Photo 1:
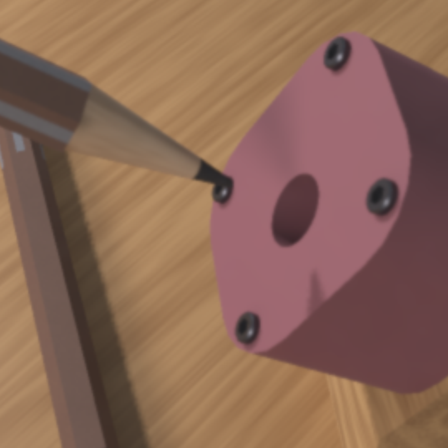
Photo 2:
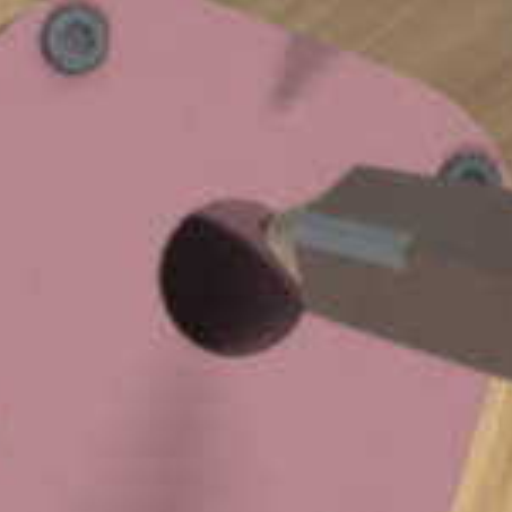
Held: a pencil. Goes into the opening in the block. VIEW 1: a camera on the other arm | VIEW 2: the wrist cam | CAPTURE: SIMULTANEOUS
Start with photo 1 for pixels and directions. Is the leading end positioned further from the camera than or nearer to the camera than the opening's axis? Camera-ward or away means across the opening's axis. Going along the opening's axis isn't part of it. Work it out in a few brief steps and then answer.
Photo 1: leading end at (232, 184), opening at (294, 210)
Photo 2: leading end at (266, 226), opening at (235, 278)
Let g be the gap along the axis, d the offset away from photo 1's camera, and s the offset downward in photo 1
s ≈ -0.3 mm
In photo 1 it looks 8.1 mm out along the axis: 0.84 g + 0.53 d = 8.1
In photo 2 it looks -2.6 mm across the axis (down is positive): 0.99 d - 0.14 s = -2.6
Solving: g = 11.3 mm, d = -2.7 mm
=> nearer

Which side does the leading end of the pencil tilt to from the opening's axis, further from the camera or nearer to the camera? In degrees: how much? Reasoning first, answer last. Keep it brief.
If it were straight, the pencil would be seen about 62° from end-on
It's seen about 69° from end-on
Its rear end leans 69 - 62 = 7° further from the camera, so its leading end points nearer to the camera
=> 7° nearer

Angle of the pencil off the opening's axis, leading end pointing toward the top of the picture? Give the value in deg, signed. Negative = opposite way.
-3
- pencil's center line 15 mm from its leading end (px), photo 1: (120, 135)
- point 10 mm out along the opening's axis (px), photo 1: (230, 186)
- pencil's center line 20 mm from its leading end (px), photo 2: (366, 251)
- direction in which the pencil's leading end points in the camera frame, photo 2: [-0.30, -0.14, 0.95]
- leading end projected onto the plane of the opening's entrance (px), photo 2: (216, 239)
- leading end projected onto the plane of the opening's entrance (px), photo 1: (306, 211)

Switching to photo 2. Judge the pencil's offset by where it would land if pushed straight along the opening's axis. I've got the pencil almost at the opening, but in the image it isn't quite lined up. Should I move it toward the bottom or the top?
bottom

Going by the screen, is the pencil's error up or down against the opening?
The error is up on the screen.

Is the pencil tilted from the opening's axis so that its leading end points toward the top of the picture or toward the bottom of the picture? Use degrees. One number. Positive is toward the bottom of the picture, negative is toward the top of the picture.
-8
